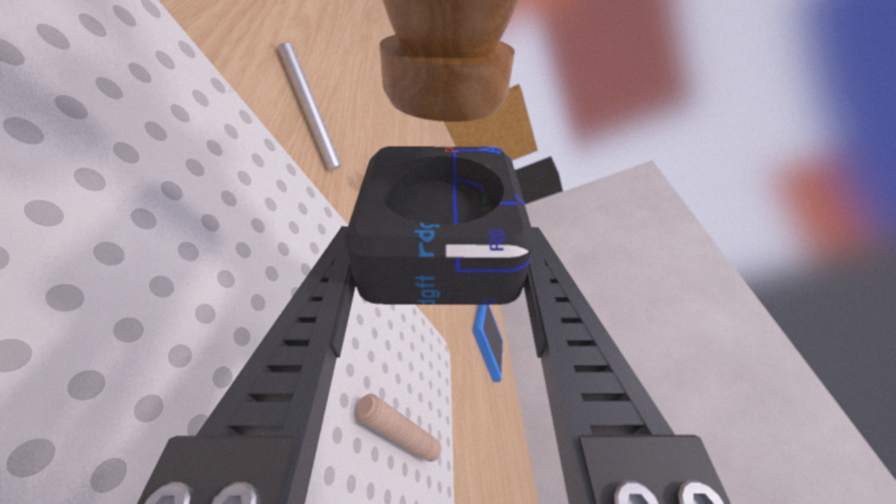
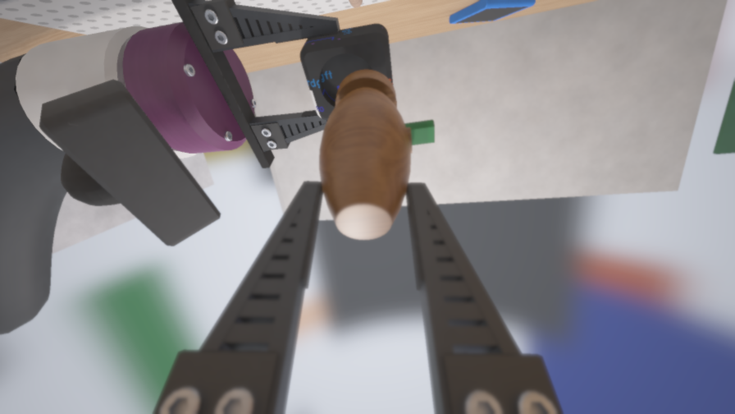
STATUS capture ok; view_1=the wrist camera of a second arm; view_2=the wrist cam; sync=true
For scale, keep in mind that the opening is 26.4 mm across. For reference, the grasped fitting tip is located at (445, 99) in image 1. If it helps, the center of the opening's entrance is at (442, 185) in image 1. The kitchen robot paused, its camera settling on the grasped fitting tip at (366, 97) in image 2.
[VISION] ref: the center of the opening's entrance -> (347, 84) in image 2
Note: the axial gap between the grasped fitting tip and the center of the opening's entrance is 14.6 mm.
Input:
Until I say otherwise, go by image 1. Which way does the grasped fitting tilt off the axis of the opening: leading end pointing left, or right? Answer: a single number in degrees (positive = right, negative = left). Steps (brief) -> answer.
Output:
Leading end at (445, 99)
10 mm back along its center line: (447, 43)
If it were straight, that would be at (445, 43)
The difference has a component of 2.0 px right
At about 5.45 px/mm, that's 2.0 / 5.45 = 0.4 mm
Its tail end leans asin(0.4 / 10) = 2° that way, so its leading end points left
Final answer: -2

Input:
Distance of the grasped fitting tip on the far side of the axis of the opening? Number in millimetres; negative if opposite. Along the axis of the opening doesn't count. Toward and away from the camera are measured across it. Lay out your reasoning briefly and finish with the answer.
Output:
Image 1: leading end at (445, 99), opening at (442, 185)
Image 2: leading end at (366, 97), opening at (347, 84)
Let g be the gap along the axis, d the offset away from image 1's camera, and s the offset to the right in image 1
s ≈ 0.5 mm
In image 1 it looks 17.2 mm out along the axis: 0.84 g + 0.54 d = 17.2
In image 2 it looks 8.6 mm across the axis (right is positive): 0.93 d + 0.37 s = 8.6
Solving: g = 14.7 mm, d = 9.0 mm
Final answer: 9.0
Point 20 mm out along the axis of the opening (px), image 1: (442, 87)
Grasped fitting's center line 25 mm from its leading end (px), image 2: (365, 130)
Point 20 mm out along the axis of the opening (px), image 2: (344, 104)
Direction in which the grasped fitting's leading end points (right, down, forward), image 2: [0.01, -0.74, 0.67]
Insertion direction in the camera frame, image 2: [0.02, -0.72, 0.69]
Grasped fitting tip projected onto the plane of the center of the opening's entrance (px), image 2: (367, 82)
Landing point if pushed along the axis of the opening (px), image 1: (444, 164)

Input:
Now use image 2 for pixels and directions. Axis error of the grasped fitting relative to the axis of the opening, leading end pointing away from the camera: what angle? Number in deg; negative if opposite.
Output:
-2

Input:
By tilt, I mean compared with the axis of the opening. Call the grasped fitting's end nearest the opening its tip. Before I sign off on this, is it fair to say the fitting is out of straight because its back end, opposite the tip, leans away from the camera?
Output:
Yes

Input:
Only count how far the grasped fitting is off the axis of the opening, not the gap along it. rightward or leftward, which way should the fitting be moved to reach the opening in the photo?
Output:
leftward

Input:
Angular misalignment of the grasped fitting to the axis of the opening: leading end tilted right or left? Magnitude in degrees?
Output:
Left, 1°
